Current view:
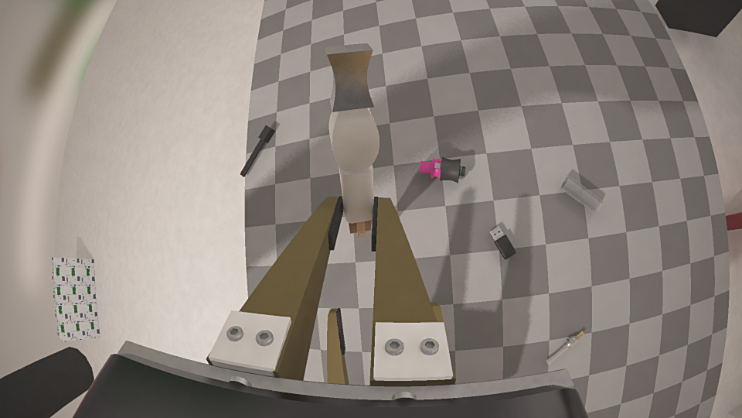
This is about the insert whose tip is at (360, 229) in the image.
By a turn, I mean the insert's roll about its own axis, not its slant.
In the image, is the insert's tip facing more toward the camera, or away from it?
Away
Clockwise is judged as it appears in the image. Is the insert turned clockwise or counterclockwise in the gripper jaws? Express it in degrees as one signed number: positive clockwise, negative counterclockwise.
-14
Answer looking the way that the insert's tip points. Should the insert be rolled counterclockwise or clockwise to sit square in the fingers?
Clockwise
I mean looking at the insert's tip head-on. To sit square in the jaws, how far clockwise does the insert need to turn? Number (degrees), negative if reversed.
-14
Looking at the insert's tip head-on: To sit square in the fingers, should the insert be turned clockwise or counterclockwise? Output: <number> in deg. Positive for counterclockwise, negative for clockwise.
14
